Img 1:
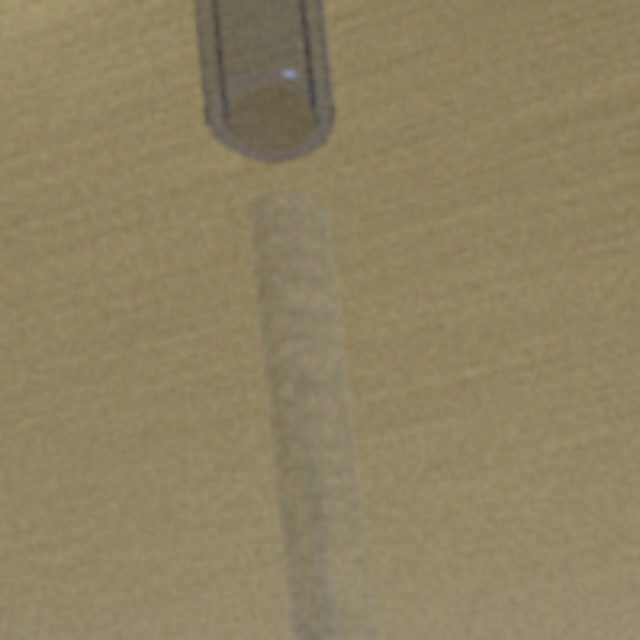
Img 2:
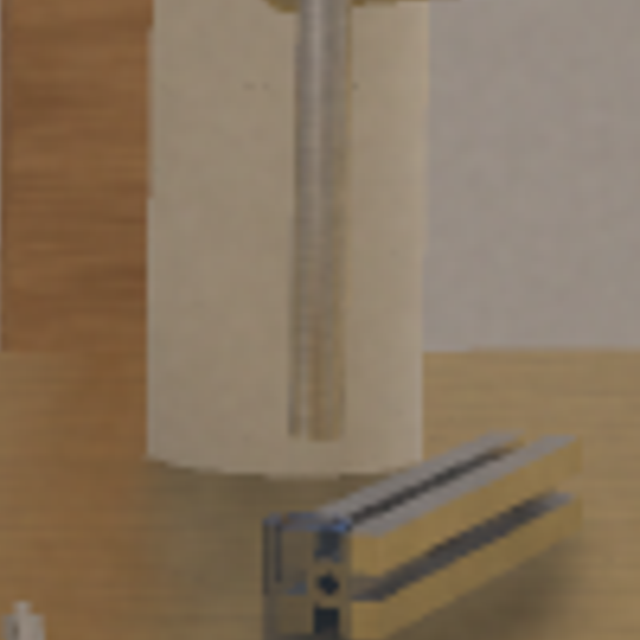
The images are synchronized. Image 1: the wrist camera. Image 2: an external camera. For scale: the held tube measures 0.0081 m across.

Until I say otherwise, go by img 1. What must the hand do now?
Shift the held tube 1 mm to the left and 2 mm further from the camera. Then push it straight in.
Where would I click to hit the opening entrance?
[271, 120]
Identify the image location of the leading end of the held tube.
[287, 216]
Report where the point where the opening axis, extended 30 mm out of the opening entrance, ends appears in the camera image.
[299, 398]
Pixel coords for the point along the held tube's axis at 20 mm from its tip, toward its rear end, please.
[309, 407]
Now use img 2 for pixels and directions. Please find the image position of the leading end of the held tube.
[316, 436]
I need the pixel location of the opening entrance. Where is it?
[308, 520]
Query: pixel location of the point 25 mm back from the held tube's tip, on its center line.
[319, 265]
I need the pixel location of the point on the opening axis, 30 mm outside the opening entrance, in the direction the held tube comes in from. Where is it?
[310, 314]
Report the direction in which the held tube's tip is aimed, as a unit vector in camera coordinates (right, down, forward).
[-0.01, 1.00, 0.04]
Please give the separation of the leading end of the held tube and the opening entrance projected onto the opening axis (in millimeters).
12
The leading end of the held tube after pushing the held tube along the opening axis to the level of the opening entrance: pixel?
[315, 518]
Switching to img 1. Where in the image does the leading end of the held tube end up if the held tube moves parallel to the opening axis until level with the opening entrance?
[276, 105]
